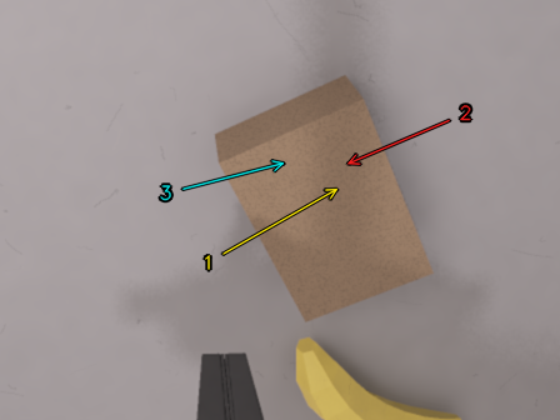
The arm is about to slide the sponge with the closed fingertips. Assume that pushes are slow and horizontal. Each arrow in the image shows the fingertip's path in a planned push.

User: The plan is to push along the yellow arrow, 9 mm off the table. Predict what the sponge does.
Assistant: It slides along with almost no turn.

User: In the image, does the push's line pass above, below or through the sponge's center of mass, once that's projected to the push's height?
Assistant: Through it

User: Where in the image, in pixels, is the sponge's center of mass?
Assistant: [324, 204]

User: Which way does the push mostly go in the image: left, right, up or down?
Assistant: right

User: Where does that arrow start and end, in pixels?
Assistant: From [223, 253] to [336, 189]
